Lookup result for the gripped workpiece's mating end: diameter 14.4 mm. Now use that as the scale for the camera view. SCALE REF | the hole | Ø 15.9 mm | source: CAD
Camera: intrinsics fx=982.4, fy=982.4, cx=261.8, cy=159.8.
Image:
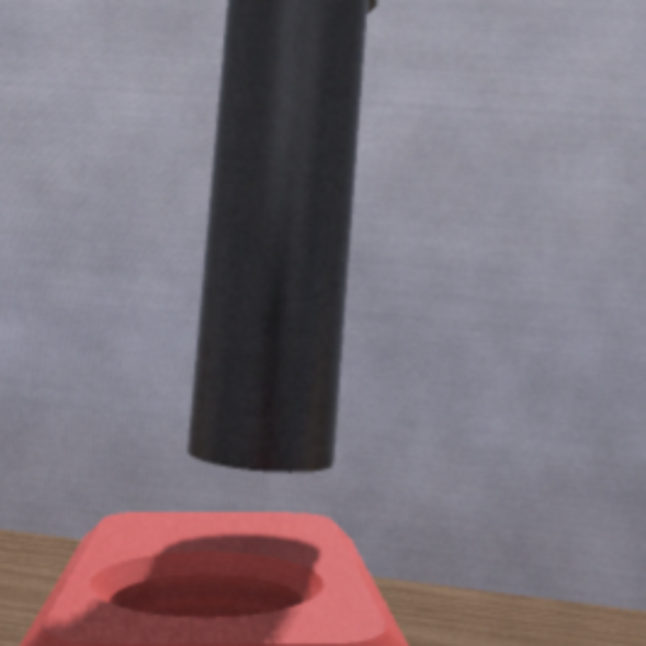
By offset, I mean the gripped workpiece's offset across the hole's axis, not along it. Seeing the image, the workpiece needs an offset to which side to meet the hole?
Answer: The left
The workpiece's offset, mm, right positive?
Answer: 5 mm
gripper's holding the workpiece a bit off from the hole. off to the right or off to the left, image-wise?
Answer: to the right
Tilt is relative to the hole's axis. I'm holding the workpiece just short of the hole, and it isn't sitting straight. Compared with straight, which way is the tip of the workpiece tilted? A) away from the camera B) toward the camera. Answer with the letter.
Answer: A
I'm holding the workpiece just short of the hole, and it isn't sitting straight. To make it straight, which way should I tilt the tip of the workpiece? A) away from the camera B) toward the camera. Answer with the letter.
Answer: B
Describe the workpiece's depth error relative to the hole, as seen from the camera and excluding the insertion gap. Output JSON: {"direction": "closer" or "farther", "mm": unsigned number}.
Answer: {"direction": "farther", "mm": 15}
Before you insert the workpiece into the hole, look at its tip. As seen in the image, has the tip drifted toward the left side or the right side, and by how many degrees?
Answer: The left side, 3.9 degrees
